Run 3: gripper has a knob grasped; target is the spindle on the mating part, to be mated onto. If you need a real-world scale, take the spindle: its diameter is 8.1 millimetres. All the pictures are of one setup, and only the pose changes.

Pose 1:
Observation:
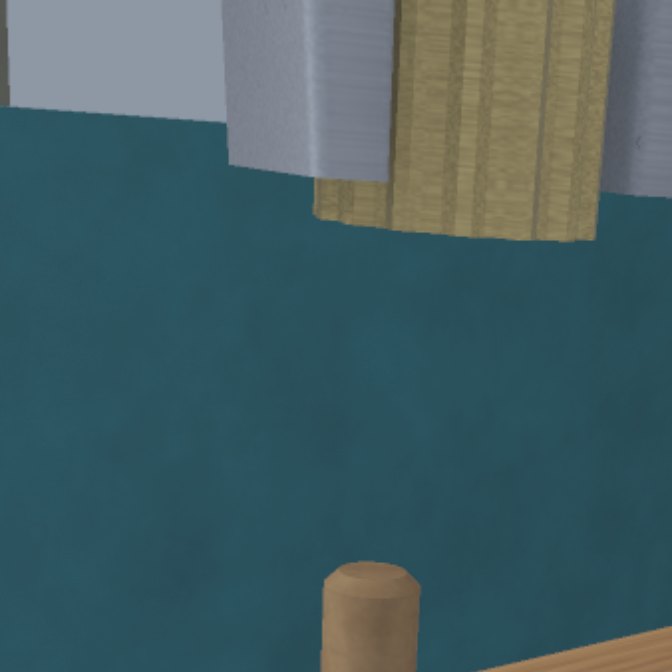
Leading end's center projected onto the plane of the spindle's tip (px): (436, 564)

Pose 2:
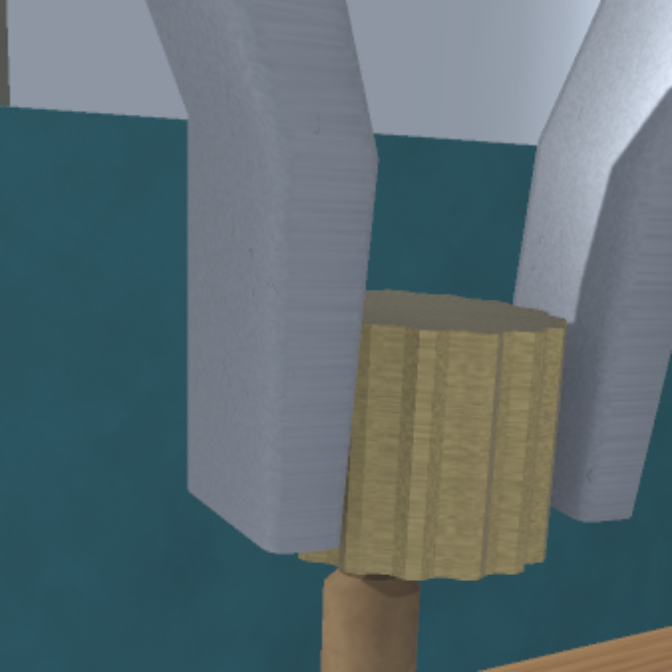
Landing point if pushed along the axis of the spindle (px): (408, 578)

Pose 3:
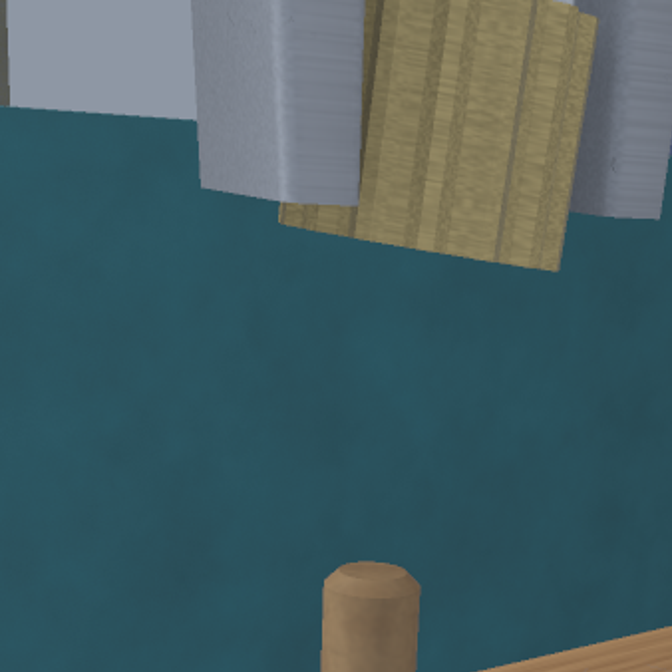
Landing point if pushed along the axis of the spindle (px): (404, 565)

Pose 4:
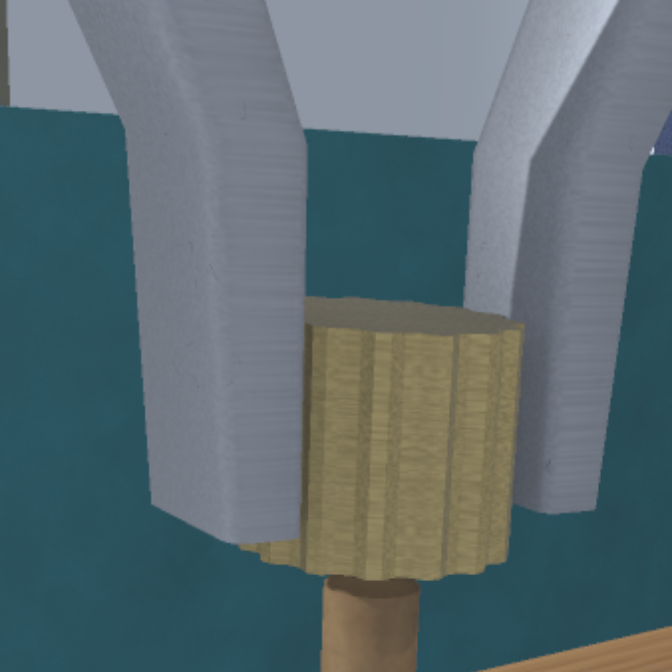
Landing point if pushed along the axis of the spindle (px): (372, 570)

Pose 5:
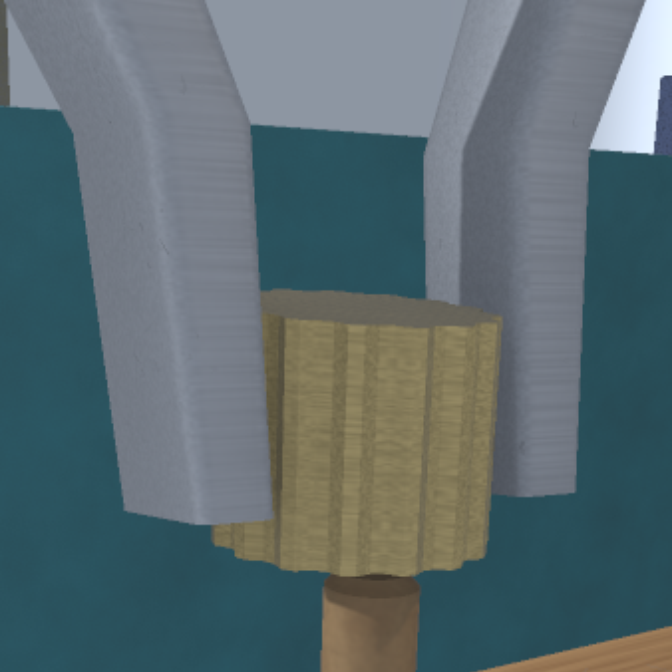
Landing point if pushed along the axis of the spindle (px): (349, 574)

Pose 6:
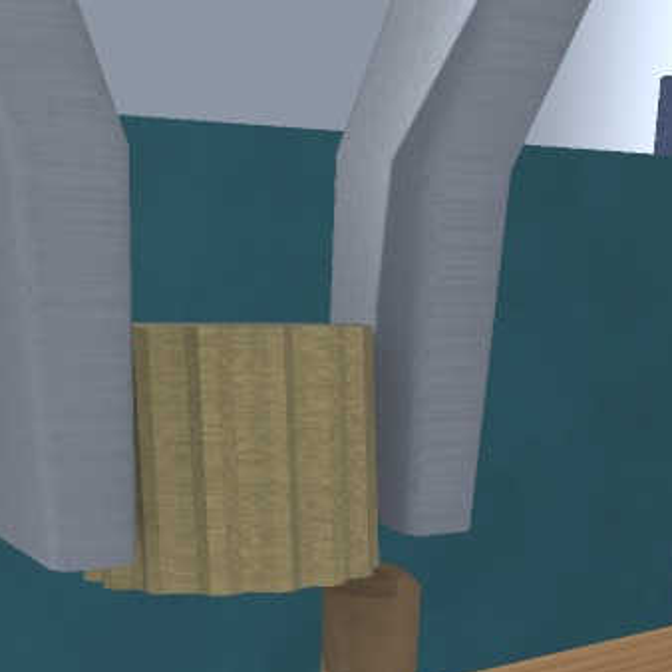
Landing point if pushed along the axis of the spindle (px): (233, 589)

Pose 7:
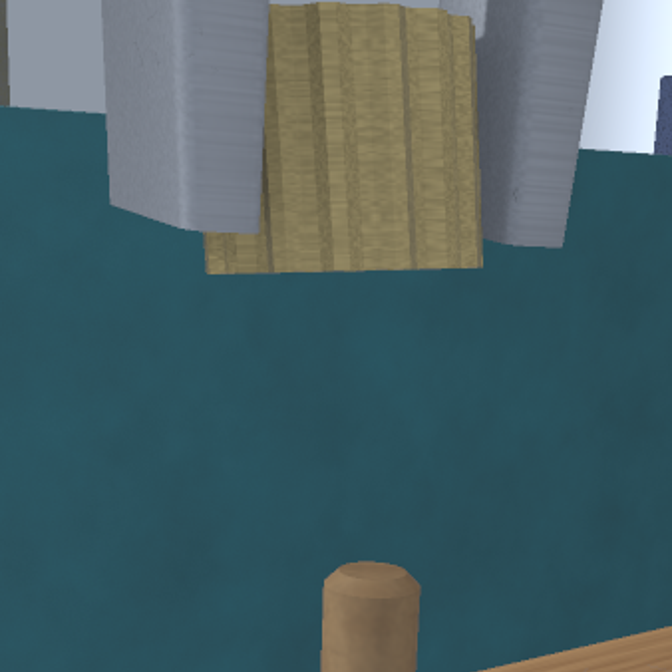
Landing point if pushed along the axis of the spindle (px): (336, 550)
